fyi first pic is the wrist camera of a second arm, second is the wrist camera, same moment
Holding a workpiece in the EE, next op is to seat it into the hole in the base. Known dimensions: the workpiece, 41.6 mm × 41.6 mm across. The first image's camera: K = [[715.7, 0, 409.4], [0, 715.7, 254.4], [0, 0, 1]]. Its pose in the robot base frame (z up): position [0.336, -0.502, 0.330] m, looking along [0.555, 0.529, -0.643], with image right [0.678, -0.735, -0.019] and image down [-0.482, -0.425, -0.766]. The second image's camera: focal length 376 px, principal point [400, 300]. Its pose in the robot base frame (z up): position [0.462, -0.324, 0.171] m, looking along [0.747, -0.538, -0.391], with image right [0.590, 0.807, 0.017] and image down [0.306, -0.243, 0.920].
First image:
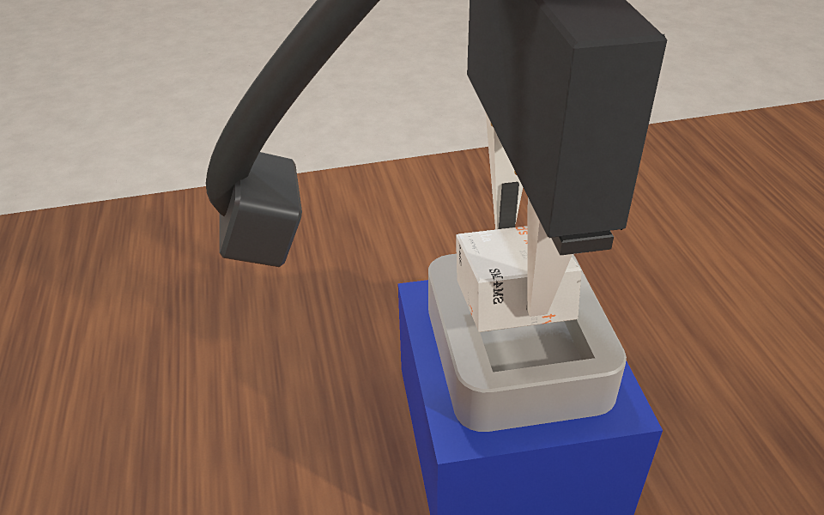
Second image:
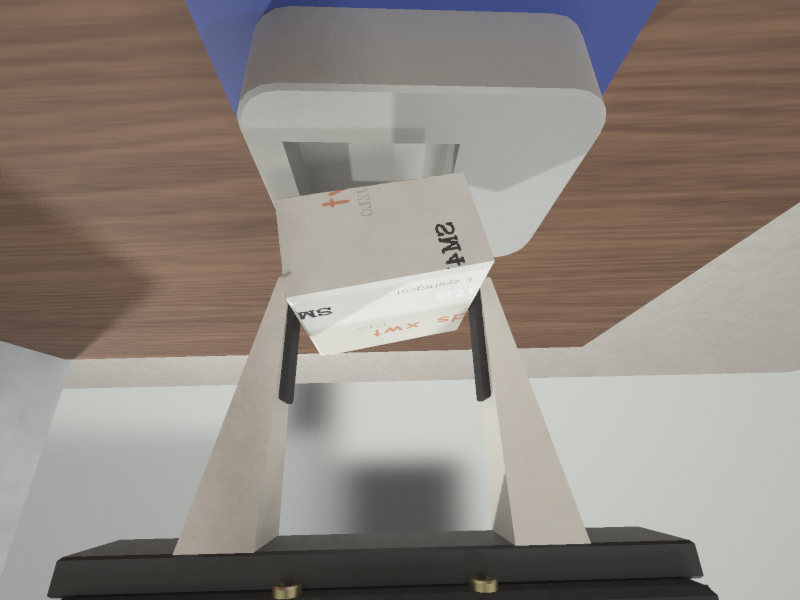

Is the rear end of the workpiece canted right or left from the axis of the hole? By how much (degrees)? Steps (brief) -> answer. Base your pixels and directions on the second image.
Leading end at [373, 234]
20 mm back along its center line: [388, 302]
If it were straight, that would be at [372, 303]
The difference has a component of 15.7 px right
At about 4.03 px/mm, that's 15.7 / 4.03 = 3.9 mm
Its rear end leans asin(3.9 / 20) = 11° that way, so its leading end points left
Answer: right, 11 deg

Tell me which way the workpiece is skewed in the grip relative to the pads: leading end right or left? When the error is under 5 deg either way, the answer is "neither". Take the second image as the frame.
left

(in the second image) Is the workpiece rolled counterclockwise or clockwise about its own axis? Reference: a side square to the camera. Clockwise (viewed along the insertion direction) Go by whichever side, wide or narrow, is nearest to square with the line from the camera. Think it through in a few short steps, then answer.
Across its leading end, its midline runs from [299, 246] to [444, 223]
Square to the camera, that would run from [301, 250] to [445, 219]
So it's rolled about 5° clockwise
Answer: clockwise

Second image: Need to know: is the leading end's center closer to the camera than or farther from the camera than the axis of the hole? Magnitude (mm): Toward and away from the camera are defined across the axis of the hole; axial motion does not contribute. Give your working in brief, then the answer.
The second image: leading end at [373, 234], hole at [374, 199]
The first image: leading end at [514, 300], hole at [529, 327]
Let g be the gap along the axis, d the offset away from the second image's camera, and s the offset to the right in the second image
s ≈ 0.0 mm
In the second image it looks 9.2 mm out along the axis: 0.79 g + 0.61 d = 9.2
In the first image it looks -7.8 mm across the axis (right is positive): 0.94 d - 0.33 s = -7.8
Solving: g = 18.1 mm, d = -8.3 mm
Answer: closer, 8.3 mm

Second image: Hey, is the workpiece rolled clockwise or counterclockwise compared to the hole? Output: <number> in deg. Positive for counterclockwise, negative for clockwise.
0
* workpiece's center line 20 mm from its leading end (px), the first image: [515, 259]
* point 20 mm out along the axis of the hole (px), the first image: [533, 295]
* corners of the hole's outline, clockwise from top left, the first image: [469, 299], [561, 288], [595, 358], [492, 372]
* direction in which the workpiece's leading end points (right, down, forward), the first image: [0.05, 0.87, 0.48]
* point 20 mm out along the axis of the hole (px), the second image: [373, 256]
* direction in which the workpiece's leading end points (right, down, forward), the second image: [-0.21, -0.90, 0.37]
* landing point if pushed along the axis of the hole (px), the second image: [374, 181]
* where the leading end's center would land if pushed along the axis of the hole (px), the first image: [511, 329]
